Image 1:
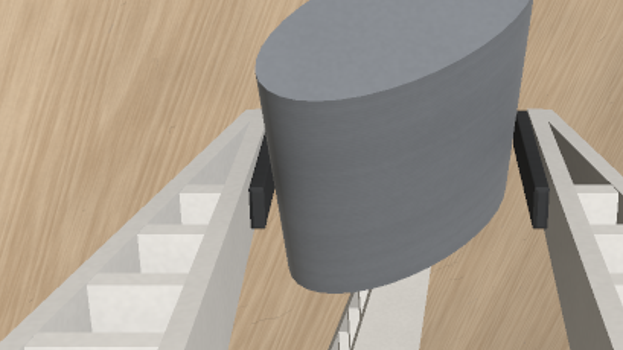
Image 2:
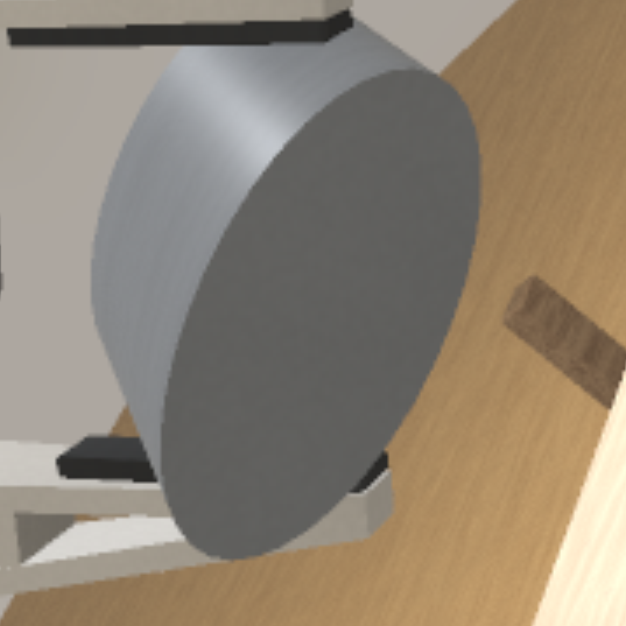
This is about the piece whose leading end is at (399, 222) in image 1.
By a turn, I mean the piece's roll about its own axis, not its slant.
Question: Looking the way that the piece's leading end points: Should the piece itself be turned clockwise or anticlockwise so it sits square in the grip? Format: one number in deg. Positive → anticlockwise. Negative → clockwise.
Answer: -30.1

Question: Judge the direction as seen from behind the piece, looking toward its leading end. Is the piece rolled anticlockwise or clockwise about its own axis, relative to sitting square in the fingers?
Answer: anticlockwise

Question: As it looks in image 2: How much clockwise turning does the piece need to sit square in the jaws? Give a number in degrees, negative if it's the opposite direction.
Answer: -30.1

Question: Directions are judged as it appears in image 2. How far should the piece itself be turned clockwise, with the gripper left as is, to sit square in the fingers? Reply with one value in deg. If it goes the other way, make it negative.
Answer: -30.1
